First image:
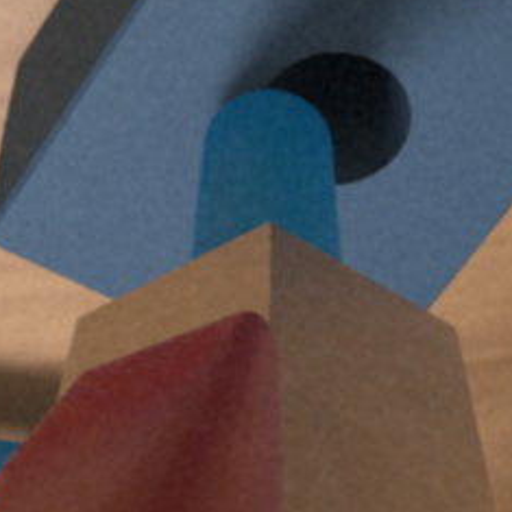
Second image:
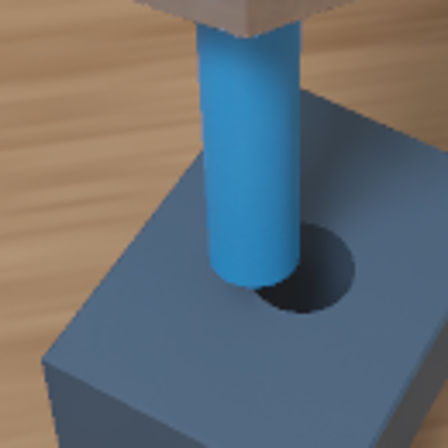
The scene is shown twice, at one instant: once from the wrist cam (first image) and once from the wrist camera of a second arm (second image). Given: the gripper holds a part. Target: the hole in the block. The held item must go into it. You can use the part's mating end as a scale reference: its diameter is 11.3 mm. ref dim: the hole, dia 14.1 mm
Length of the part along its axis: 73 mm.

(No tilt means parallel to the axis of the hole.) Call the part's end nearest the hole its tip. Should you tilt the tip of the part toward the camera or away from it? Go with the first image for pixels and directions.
toward
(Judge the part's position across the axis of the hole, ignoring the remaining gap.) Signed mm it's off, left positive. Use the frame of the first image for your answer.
6 mm
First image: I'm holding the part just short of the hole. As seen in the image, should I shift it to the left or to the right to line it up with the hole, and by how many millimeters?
To the right, 6 mm
